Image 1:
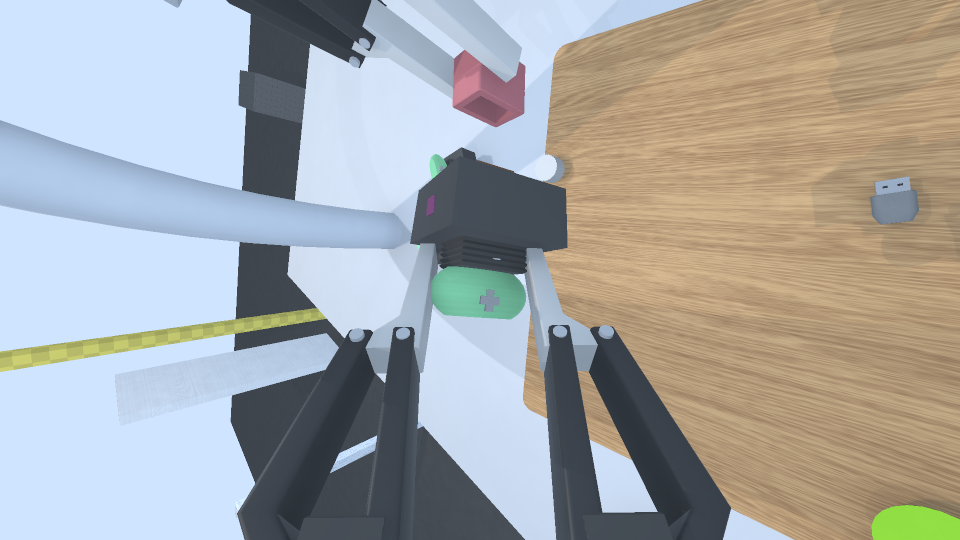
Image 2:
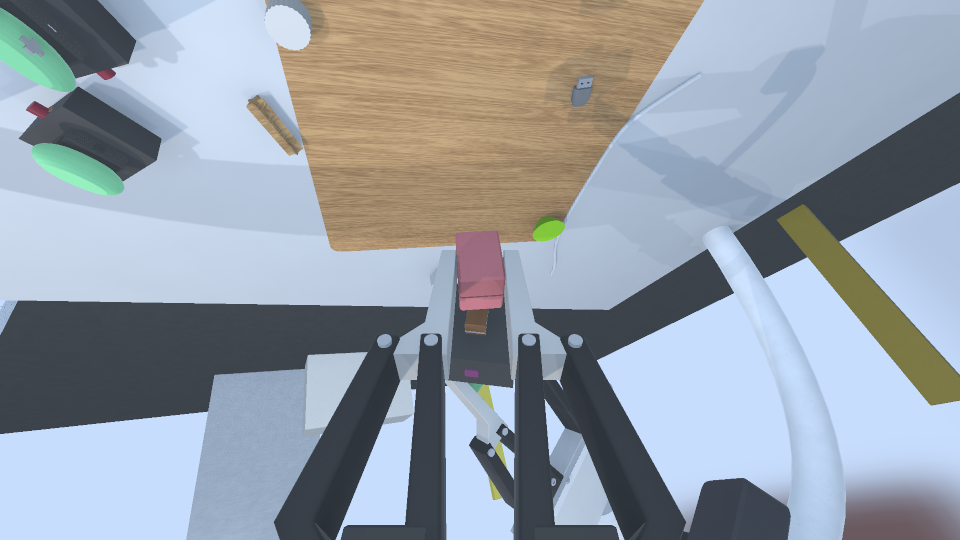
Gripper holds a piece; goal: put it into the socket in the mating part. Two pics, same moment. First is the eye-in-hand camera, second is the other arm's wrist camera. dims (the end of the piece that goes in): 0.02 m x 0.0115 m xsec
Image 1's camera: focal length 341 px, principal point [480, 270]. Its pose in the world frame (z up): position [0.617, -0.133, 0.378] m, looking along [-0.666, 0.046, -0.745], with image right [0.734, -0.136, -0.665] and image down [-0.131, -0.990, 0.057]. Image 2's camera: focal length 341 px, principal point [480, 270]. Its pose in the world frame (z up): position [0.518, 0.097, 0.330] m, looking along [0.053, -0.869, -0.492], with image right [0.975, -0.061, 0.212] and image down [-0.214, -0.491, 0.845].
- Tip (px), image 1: [490, 169]
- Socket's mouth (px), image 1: [488, 110]
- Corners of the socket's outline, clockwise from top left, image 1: [462, 107], [480, 95], [514, 113], [495, 123]
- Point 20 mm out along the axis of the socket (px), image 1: [487, 152]
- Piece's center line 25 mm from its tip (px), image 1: [486, 222]
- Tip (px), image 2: [477, 310]
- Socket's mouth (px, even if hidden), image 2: [478, 284]
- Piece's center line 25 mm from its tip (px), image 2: [477, 333]
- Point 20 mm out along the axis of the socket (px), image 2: [477, 306]
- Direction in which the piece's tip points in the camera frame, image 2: [0.00, -0.67, -0.75]
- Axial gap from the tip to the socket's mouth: 27.6 mm
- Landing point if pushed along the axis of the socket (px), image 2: [478, 281]
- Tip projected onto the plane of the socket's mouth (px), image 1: [491, 111]

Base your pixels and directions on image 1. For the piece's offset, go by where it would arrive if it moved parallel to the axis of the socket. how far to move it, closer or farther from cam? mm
closer, 1.1 mm

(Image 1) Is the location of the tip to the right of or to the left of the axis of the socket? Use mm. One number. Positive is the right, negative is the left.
+1.3

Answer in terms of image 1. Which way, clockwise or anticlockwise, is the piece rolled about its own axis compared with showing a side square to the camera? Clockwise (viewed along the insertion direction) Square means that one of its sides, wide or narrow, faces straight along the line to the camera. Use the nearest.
Clockwise

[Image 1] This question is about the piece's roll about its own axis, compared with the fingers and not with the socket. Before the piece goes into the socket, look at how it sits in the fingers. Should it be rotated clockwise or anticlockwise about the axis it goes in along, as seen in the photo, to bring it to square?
It should be rotated anticlockwise.

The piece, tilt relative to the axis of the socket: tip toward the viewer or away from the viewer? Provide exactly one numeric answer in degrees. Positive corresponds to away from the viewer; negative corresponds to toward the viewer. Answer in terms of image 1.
+3.5

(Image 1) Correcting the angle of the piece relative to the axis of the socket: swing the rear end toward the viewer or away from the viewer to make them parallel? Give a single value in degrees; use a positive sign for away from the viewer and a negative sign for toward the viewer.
+3.5

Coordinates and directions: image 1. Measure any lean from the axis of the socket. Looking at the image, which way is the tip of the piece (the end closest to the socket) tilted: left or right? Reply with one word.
right

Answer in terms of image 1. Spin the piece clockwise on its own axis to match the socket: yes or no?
Yes

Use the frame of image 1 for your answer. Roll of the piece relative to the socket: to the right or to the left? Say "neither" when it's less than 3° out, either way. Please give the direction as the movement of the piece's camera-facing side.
Left

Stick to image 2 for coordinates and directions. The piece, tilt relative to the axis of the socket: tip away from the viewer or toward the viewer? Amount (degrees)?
4.0° away

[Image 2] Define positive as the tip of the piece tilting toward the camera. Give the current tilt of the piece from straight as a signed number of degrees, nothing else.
-4.0
